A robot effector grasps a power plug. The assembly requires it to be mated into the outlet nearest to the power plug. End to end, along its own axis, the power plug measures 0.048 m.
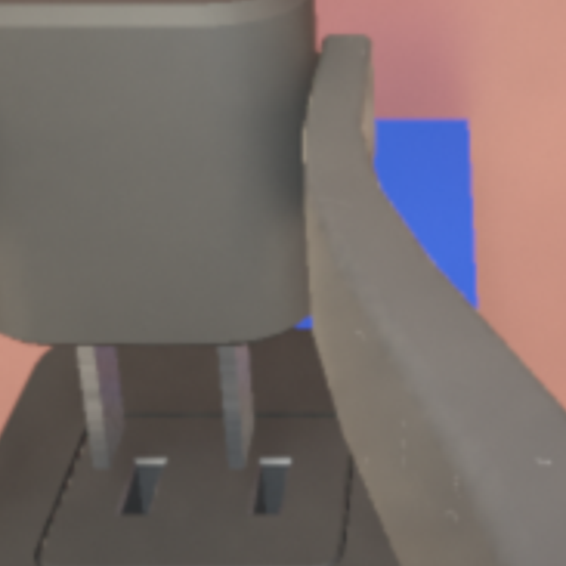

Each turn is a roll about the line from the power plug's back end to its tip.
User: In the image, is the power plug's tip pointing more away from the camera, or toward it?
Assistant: Away
